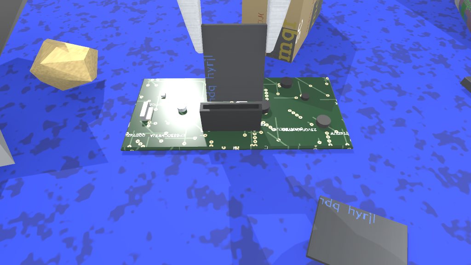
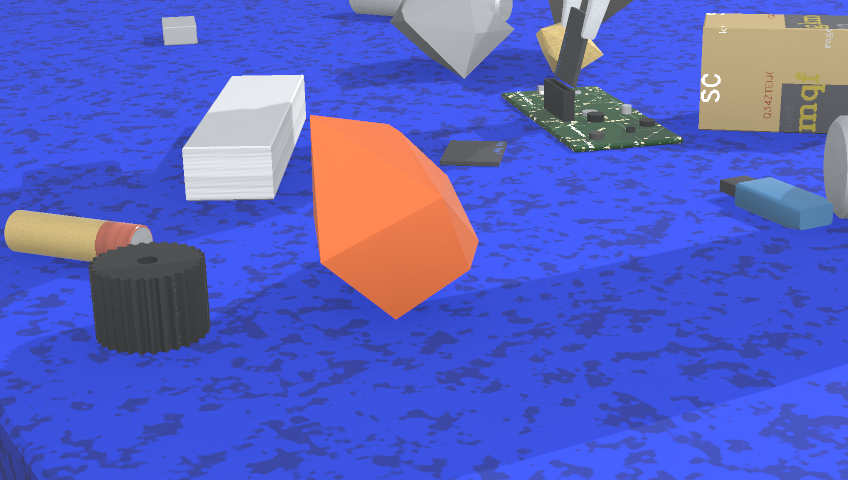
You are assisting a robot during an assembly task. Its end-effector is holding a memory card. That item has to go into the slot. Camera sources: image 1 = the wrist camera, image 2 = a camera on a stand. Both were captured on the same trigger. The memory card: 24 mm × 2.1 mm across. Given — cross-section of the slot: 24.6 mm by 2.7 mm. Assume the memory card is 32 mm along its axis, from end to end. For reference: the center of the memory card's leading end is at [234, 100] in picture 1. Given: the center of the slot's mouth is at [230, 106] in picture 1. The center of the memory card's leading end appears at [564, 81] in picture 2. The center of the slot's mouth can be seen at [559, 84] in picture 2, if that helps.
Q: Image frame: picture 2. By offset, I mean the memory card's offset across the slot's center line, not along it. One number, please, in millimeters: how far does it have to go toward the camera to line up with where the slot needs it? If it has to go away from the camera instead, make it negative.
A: -0.9 mm
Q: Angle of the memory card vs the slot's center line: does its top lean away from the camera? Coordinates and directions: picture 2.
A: yes
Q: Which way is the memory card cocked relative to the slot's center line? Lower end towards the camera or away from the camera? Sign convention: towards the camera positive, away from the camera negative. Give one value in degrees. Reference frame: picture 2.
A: 4.6
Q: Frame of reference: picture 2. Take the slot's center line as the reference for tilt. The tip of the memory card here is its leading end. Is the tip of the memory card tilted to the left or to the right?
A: The tip is tilted to the left.
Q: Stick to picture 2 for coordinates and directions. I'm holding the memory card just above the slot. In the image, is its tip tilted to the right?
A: No
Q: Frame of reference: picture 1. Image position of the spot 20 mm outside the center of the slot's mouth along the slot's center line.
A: [230, 69]
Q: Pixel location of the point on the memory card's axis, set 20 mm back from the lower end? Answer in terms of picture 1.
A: [234, 56]
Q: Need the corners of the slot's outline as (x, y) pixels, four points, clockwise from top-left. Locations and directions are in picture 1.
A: [203, 104], [258, 104], [259, 108], [202, 109]
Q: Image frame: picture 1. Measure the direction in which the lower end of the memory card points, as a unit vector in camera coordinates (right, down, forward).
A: [0.00, 0.80, 0.61]
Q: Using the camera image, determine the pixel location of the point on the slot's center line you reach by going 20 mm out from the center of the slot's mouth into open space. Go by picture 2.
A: [559, 40]
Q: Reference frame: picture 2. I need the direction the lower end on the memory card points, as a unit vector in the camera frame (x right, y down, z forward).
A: [-0.21, 0.94, 0.27]
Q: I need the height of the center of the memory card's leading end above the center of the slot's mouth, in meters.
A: 0.0016
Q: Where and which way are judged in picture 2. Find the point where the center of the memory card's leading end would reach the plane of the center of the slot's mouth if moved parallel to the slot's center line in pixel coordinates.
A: [564, 85]
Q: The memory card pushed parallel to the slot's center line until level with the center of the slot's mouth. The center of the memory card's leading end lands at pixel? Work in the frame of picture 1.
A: [234, 103]
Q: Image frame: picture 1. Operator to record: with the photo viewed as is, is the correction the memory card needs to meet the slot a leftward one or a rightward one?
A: Leftward
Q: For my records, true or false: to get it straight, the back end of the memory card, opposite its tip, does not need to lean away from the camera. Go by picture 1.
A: True
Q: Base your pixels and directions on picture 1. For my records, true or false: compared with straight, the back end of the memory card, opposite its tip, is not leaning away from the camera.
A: False
